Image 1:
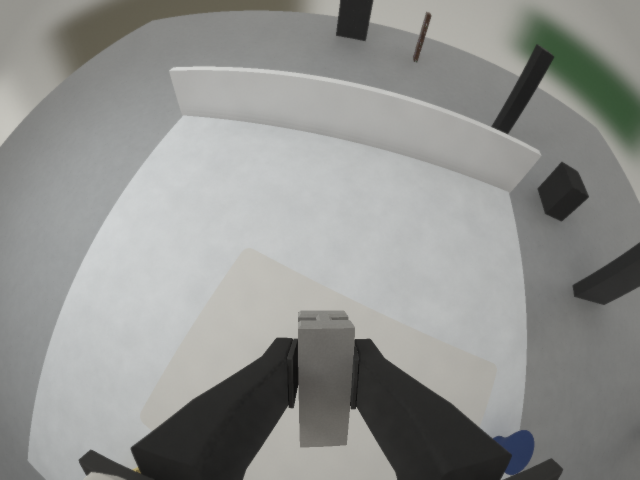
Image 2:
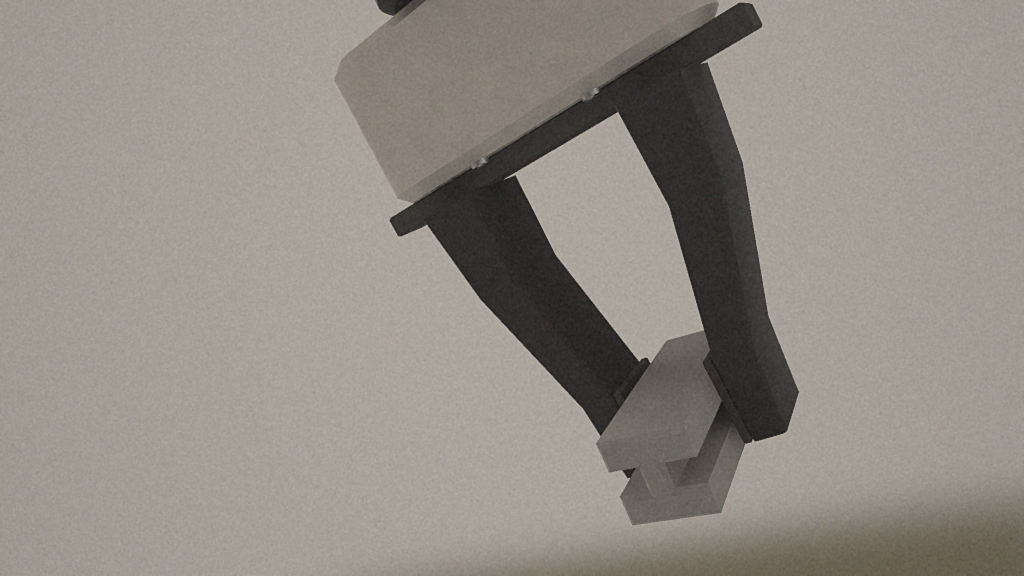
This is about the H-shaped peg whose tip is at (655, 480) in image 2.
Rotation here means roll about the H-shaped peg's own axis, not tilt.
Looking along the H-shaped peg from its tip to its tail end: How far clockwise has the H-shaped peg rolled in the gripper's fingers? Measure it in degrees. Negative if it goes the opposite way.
5.7
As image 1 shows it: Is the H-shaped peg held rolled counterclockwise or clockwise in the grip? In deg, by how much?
Counterclockwise, 5.7°
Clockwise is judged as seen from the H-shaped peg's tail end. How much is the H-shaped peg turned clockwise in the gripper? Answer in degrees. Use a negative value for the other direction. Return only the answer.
-5.7
